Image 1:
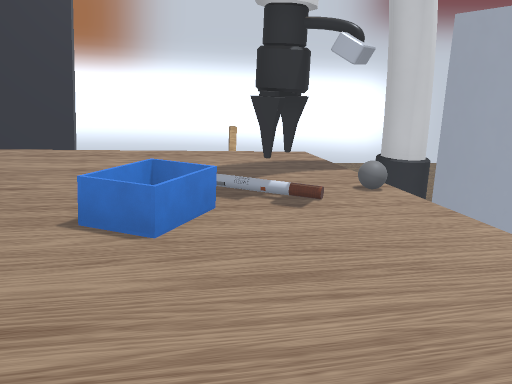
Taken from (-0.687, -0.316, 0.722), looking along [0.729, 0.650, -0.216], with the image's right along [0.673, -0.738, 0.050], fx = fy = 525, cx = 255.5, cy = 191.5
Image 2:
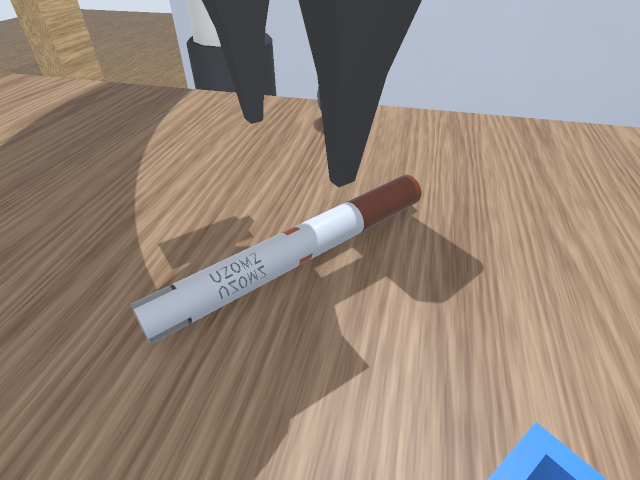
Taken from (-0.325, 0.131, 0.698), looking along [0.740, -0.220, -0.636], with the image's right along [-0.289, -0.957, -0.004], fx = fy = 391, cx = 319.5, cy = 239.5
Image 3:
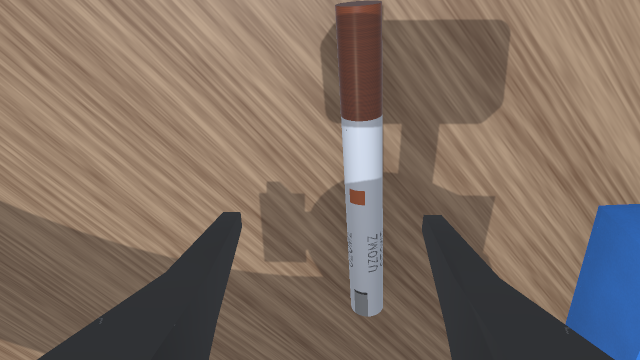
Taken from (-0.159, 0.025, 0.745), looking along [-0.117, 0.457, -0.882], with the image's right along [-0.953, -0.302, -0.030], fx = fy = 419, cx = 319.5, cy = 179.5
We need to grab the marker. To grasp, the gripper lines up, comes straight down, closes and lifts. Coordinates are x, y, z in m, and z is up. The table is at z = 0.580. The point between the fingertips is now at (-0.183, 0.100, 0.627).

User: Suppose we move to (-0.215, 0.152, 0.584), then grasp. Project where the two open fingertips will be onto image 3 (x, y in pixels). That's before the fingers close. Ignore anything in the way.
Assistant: (299, 272) and (423, 275)

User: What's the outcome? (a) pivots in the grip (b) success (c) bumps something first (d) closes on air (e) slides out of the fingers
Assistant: b

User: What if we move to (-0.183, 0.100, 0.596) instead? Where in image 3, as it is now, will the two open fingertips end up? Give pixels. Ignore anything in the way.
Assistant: (256, 176) and (408, 178)

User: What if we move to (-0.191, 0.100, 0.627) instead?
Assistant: (265, 225) and (445, 228)

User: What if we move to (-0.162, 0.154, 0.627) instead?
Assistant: (158, 314) and (313, 317)

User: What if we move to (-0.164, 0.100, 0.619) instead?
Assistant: (192, 191) and (367, 194)

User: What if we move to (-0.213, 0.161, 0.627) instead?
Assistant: (279, 355) and (428, 359)

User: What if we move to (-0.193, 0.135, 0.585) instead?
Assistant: (262, 235) and (393, 237)

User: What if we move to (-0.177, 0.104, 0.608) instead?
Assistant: (233, 197) and (394, 199)
